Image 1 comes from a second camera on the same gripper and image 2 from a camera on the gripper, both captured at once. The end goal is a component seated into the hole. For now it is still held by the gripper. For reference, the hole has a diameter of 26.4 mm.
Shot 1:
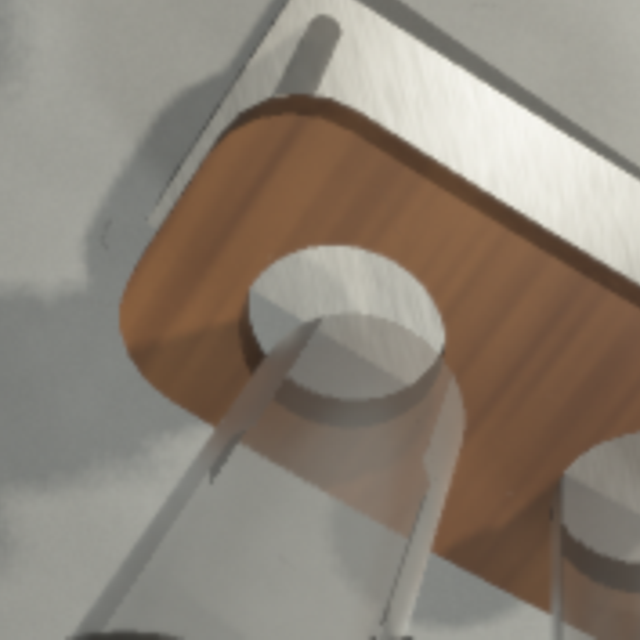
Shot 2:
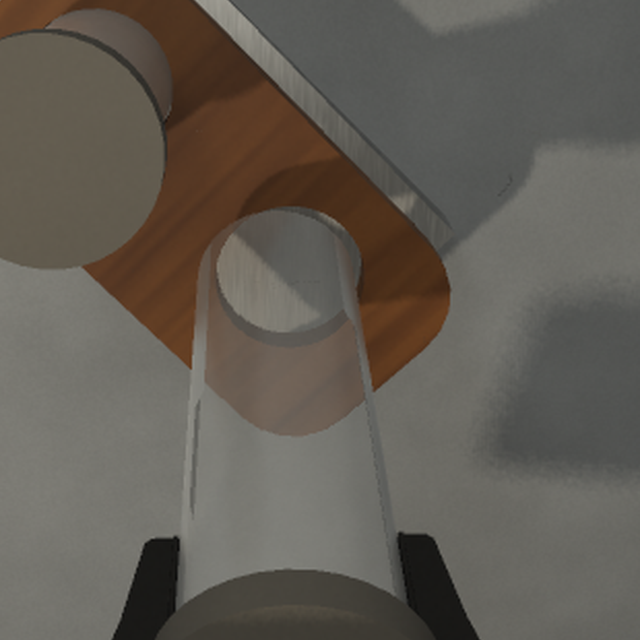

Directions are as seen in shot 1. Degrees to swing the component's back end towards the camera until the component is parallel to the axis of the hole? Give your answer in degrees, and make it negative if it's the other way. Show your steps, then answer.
If it were straight, the component would be seen about 31° from end-on
It's seen about 22° from end-on
Its back end leans 31 - 22 = 9° closer to the camera, so its tip points farther from the camera
=> -9
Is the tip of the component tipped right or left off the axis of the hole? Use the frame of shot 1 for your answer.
right
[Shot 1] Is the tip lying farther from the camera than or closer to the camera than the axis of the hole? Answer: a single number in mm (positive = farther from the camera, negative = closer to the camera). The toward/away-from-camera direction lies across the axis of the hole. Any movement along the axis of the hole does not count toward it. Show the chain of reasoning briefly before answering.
Shot 1: tip at [358, 411], hole at [341, 339]
Shot 2: tip at [275, 278], hole at [289, 278]
Let g be the gap along the axis, d the offset away from shot 1's camera, and s the offset to the right in shot 1
s ≈ 4.2 mm
In shot 1 it looks 8.0 mm out along the axis: 0.48 g + 0.88 d - 0.02 s = 8.0
In shot 2 it looks -0.1 mm out along the axis: 0.31 g - 0.81 d - 0.5 s = -0.1
Solving: g = 12.6 mm, d = 2.3 mm
=> 2.3
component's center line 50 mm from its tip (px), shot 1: [273, 589]
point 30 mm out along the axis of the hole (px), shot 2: [294, 338]
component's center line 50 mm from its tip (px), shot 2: [283, 457]
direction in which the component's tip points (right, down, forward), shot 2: [0.06, -0.52, 0.85]
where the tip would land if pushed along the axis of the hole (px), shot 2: [274, 256]
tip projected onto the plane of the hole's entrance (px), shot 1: [369, 363]
